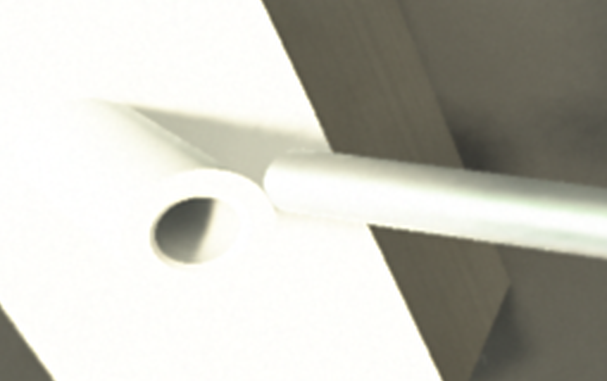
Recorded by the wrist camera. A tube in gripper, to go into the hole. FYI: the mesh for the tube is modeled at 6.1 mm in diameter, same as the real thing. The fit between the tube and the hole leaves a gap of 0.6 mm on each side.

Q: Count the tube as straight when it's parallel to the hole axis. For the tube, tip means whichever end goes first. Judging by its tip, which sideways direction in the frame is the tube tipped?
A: Left
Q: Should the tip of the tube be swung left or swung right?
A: It should be swung right.
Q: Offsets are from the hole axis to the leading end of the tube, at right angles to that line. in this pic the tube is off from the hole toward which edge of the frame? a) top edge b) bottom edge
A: a
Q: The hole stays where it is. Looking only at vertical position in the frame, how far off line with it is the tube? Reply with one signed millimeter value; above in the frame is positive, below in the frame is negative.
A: +6.7 mm
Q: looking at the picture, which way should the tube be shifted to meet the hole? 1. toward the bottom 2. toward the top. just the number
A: 1
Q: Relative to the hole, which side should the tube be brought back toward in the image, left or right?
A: Left
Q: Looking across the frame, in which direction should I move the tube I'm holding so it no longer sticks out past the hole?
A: To the left.
